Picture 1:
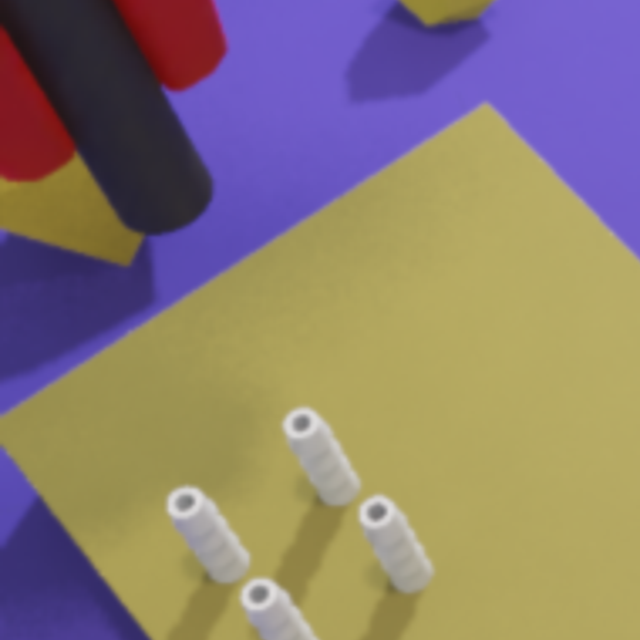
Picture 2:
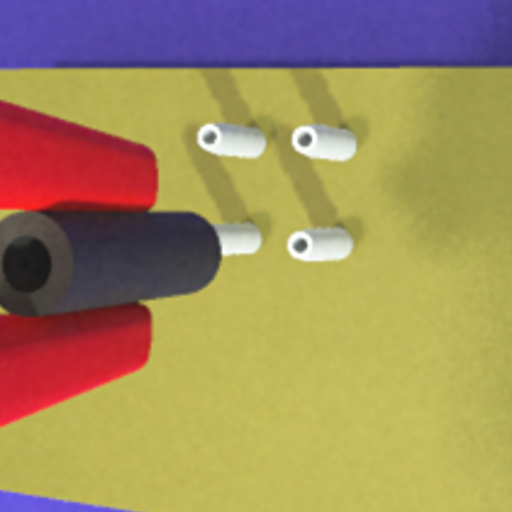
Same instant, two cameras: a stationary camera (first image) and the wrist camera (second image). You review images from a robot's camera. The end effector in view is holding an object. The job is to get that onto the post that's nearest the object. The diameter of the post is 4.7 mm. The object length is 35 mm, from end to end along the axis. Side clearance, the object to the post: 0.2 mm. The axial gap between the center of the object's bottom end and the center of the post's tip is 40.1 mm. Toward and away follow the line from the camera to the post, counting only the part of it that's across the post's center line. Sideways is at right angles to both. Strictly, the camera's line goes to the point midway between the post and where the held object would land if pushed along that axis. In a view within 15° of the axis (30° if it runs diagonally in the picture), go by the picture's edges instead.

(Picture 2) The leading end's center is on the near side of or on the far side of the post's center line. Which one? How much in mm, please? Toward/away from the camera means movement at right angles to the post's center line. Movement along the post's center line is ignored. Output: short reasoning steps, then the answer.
Picture 2: leading end at (184, 252), post at (300, 245)
Picture 1: leading end at (165, 198), post at (301, 423)
Let g be the gap along the axis, d the offset away from picture 2's camera, and s the offset downward in picture 2
s ≈ 0.2 mm
In picture 2 it looks 13.1 mm out along the axis: 0.38 g + 0.93 d = 13.1
In picture 1 it looks 24.7 mm out along the axis: 0.57 g - 0.8 d + 0.2 s = 24.7
Solving: g = 40.1 mm, d = -2.3 mm
Final answer: 2.3 mm to the near side

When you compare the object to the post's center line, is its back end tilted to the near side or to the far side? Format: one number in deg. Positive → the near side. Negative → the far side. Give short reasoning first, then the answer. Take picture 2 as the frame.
Leading end at (184, 252)
30 mm back along its center line: (53, 262)
If it were straight, that would be at (36, 259)
The difference has a component of 16.1 px to the near side
At about 9.16 px/mm, that's 16.1 / 9.16 = 1.8 mm
Its back end leans asin(1.8 / 30) = 3° that way, so its leading end points to the far side
Final answer: 3

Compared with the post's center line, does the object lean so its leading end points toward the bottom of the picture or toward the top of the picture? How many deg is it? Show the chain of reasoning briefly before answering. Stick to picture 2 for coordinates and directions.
Leading end at (184, 252)
30 mm back along its center line: (53, 262)
If it were straight, that would be at (36, 259)
The difference has a component of 3.3 px toward the bottom of the picture
At about 10.83 px/mm, that's 3.3 / 10.83 = 0.3 mm
Its back end leans asin(0.3 / 30) = 1° that way, so its leading end points toward the top of the picture
Final answer: 1° up
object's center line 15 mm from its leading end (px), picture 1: (104, 94)
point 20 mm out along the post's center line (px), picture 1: (244, 325)
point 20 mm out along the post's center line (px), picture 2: (240, 248)
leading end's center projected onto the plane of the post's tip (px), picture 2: (314, 246)
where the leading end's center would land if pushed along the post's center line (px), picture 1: (290, 410)
